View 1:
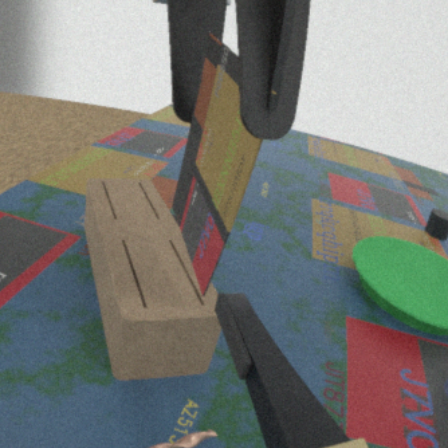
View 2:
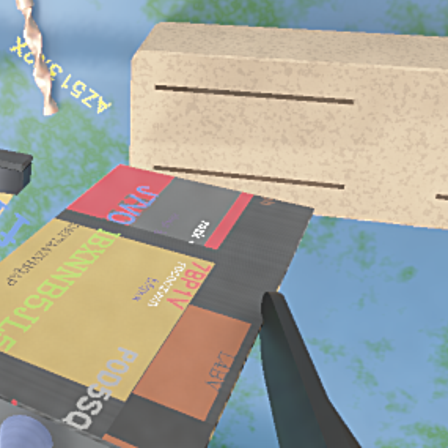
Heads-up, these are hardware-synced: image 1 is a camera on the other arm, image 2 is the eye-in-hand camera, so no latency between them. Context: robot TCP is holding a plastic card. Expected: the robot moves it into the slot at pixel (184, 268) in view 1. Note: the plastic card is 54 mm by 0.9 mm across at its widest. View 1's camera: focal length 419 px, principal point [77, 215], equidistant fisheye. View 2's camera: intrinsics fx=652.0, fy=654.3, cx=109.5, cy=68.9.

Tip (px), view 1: [186, 247]
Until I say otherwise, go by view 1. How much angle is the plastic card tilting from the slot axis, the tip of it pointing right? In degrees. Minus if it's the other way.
-5
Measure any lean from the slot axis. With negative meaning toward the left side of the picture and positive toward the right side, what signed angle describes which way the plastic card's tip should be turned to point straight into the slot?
+5°
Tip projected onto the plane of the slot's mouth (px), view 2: [215, 158]
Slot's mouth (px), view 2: [245, 176]
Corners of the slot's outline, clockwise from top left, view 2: [155, 165], [341, 184], [341, 189], [155, 170]
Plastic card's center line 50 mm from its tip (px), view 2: [128, 284]
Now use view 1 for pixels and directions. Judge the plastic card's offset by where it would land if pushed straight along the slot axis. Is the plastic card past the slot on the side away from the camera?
No
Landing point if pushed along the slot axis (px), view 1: [180, 280]
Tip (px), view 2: [210, 185]
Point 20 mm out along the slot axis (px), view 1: [192, 232]
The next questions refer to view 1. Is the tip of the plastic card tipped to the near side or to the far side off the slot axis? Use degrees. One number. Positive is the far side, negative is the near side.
+14
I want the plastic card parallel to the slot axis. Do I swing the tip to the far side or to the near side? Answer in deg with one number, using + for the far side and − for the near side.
-14
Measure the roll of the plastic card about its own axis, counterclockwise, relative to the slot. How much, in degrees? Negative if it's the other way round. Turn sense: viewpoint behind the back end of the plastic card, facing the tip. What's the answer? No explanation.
0
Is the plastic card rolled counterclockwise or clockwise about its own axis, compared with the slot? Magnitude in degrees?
0°
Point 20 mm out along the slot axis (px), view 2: [243, 210]
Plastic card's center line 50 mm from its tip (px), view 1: [215, 149]
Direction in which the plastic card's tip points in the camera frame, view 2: [0.46, -0.25, 0.85]
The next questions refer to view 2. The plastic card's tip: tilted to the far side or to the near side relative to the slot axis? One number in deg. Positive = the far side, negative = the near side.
0
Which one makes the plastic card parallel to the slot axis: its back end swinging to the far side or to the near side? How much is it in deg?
0°
